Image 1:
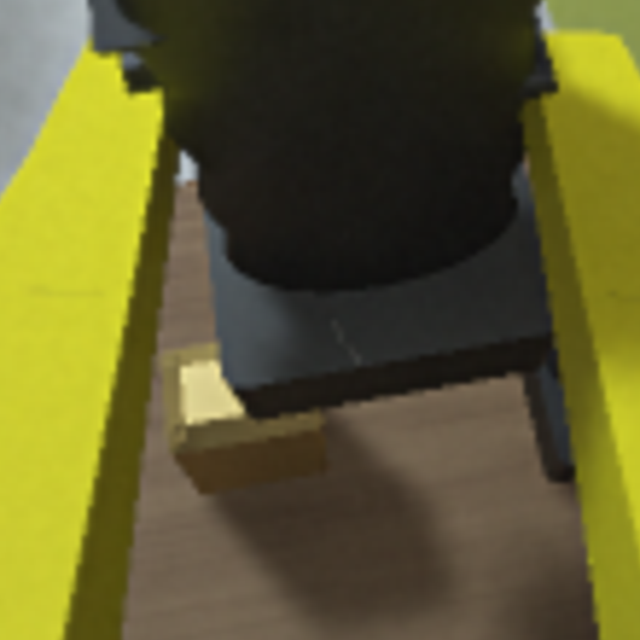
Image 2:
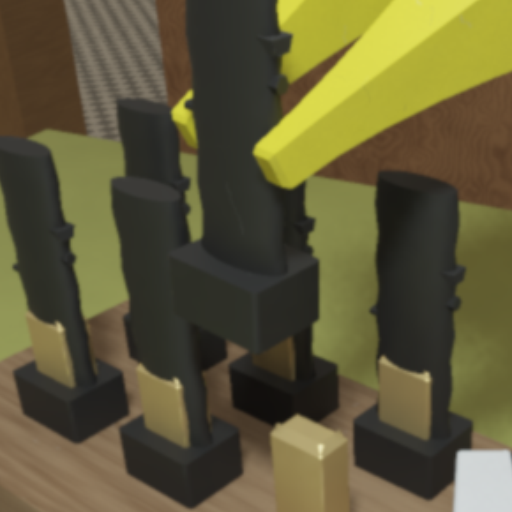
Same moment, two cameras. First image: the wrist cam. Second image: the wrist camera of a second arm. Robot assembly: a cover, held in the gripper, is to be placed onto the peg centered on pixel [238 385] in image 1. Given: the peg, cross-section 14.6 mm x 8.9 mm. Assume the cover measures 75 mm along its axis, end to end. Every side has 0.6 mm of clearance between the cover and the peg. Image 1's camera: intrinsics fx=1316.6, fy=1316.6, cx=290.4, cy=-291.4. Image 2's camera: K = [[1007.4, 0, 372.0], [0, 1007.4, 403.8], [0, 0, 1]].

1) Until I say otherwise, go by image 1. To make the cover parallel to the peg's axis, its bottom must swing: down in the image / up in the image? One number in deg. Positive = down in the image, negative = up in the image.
0
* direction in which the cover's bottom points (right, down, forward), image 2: [-0.03, 0.81, 0.58]
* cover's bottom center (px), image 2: (246, 317)
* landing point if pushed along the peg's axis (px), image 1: (374, 336)
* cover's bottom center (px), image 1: (377, 272)
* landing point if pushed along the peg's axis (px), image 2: (255, 411)
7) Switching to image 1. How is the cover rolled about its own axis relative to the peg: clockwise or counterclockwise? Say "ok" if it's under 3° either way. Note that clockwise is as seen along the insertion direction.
ok
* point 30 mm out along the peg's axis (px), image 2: (301, 302)
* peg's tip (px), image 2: (308, 428)
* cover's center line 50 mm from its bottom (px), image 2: (234, 69)
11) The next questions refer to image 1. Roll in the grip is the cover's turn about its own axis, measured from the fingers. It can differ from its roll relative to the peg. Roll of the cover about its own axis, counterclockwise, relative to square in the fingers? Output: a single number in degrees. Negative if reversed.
9
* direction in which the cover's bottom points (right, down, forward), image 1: [0.09, 0.60, 0.80]
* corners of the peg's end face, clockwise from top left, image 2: (273, 425), (297, 410), (343, 431), (320, 448)
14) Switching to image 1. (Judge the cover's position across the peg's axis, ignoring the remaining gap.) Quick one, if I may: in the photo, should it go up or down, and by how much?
Down, 4.1 mm
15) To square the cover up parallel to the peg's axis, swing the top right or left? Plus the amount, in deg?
right, 3°
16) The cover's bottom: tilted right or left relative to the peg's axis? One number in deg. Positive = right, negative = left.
3
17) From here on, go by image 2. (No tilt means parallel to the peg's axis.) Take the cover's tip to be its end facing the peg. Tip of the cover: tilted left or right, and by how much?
Left by 2°
